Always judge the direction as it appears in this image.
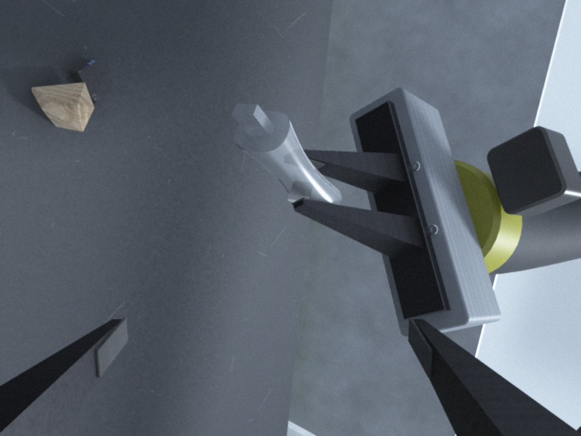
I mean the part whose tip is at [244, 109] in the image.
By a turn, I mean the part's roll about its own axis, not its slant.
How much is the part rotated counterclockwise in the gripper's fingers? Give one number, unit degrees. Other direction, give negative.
-26.0
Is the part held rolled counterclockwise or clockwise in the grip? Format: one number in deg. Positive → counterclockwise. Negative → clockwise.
-26.0
